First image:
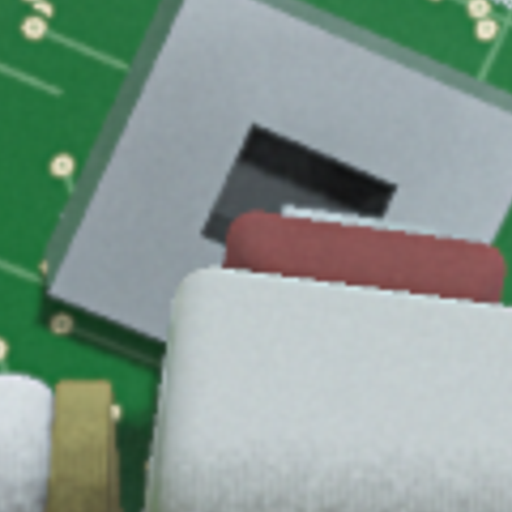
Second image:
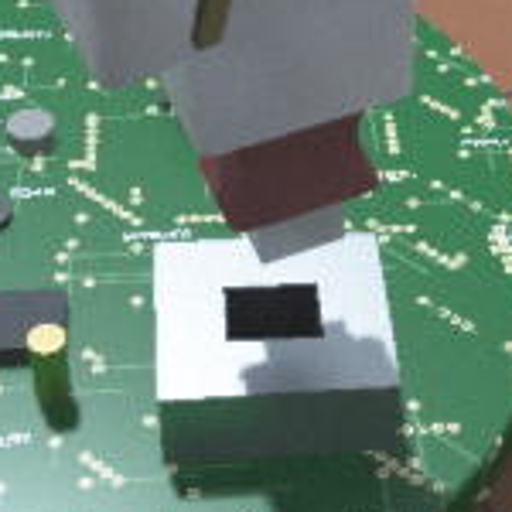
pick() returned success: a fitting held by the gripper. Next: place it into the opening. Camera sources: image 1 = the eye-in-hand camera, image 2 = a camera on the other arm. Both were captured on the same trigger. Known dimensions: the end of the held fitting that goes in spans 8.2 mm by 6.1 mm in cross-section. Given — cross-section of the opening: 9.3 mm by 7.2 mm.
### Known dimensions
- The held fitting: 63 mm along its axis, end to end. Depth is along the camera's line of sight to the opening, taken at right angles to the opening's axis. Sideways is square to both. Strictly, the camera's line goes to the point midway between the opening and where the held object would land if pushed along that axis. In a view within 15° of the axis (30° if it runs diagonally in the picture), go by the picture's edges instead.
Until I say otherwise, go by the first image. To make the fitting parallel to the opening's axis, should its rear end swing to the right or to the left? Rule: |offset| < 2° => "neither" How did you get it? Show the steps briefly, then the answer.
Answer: Leading end at (350, 267)
20 mm back along its center line: (362, 412)
If it were straight, that would be at (406, 379)
The difference has a component of 53.2 px to the left
At about 21.44 px/mm, that's 53.2 / 21.44 = 2.5 mm
Its rear end leans asin(2.5 / 20) = 7° that way, so its leading end points to the right
So: right
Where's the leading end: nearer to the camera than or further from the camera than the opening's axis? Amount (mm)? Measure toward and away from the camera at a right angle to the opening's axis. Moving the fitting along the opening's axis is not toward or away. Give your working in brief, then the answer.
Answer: The first image: leading end at (350, 267), opening at (299, 210)
The second image: leading end at (291, 229), opening at (272, 311)
Let g be the gap along the axis, d the offset away from the first image's camera, and s the offset to the right in the first image
s ≈ 1.2 mm
In the first image it looks 3.9 mm out along the axis: 0.27 g + 0.96 d - 0.01 s = 3.9
In the second image it looks 7.5 mm out along the axis: 0.68 g - 0.43 d + 0.6 s = 7.5
Solving: g = 10.7 mm, d = 1.1 mm
So: further, 1.1 mm
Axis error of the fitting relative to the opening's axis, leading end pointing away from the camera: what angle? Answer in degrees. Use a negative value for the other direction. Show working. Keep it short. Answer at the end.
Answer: Leading end at (350, 267)
20 mm back along its center line: (362, 412)
If it were straight, that would be at (406, 379)
The difference has a component of 11.6 px further from the camera
At about 20.29 px/mm, that's 11.6 / 20.29 = 0.6 mm
Its rear end leans asin(0.6 / 20) = 2° that way, so its leading end points nearer to the camera
So: -2
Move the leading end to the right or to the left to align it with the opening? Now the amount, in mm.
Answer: left, 1.2 mm
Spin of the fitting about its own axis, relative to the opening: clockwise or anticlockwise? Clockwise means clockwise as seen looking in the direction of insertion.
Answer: anticlockwise
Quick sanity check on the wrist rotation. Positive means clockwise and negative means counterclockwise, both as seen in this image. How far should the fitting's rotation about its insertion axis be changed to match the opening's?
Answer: 17°
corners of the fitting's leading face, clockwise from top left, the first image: (287, 207), (430, 226), (413, 327), (271, 307)
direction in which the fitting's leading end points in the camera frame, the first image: [-0.05, -0.25, 0.97]
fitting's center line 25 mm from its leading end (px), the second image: (281, 32)
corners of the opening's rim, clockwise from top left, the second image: (222, 286), (317, 282), (324, 337), (225, 342)
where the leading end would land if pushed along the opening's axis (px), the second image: (289, 309)
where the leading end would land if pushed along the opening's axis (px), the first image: (326, 218)
